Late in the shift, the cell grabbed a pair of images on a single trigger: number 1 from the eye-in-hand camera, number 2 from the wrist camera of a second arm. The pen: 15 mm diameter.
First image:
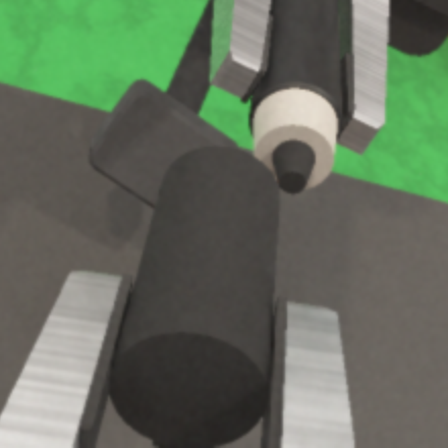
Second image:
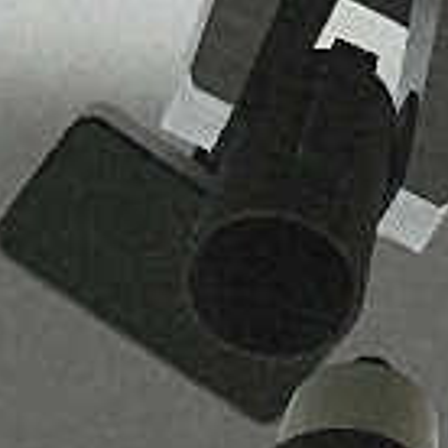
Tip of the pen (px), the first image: (292, 182)
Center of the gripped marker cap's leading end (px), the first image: (220, 195)
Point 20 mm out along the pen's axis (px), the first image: (288, 273)
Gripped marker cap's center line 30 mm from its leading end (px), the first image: (194, 353)
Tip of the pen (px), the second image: (370, 374)
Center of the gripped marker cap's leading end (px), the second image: (271, 287)
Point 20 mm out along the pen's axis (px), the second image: (392, 252)
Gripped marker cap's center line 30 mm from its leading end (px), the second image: (314, 138)
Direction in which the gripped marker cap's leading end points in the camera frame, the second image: [-0.05, 0.39, -0.92]
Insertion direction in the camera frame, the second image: [-0.06, 0.41, -0.91]
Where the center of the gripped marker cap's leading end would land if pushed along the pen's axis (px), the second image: (256, 336)
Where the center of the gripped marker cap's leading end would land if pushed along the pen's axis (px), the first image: (225, 164)
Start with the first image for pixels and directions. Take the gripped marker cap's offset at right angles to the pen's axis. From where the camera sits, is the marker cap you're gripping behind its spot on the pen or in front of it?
In front
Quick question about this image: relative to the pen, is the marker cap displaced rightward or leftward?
It's displaced leftward.
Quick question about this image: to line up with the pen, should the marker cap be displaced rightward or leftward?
It should be displaced rightward.
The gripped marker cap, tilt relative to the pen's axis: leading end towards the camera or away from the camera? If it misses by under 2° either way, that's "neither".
neither
